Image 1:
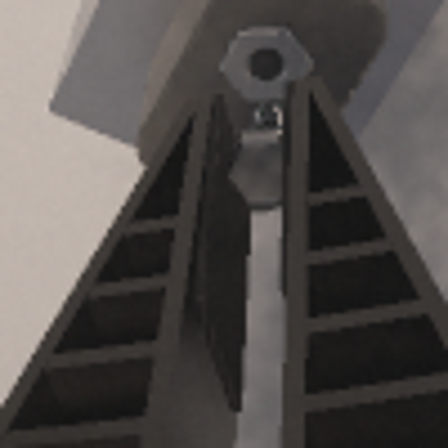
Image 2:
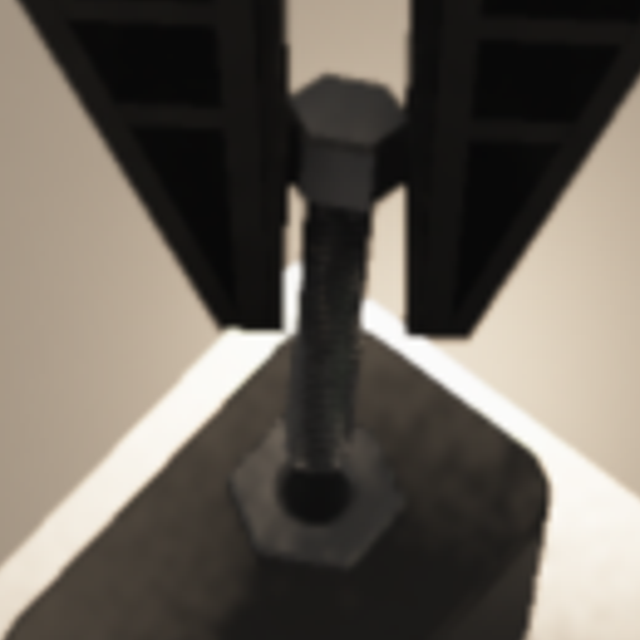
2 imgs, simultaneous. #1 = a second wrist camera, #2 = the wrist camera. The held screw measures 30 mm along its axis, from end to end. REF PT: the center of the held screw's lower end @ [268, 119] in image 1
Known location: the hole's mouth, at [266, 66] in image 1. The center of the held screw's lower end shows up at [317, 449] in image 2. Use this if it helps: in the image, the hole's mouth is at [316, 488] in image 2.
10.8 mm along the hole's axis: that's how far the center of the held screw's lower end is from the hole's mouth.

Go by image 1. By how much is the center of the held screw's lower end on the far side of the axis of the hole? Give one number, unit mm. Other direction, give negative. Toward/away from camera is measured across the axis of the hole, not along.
2.1

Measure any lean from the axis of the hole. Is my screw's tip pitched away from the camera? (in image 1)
Yes.

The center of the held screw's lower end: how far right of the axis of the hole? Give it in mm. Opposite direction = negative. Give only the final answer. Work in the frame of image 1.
0.7
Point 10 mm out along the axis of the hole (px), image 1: [264, 103]
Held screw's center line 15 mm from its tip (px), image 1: [265, 144]
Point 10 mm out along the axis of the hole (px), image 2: [315, 427]
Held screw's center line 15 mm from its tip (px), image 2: [332, 287]
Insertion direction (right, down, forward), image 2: [-0.12, 0.31, 0.94]
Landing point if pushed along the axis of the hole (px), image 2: [318, 514]
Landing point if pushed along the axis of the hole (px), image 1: [270, 79]

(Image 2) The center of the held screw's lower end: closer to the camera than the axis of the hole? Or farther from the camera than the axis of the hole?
Closer
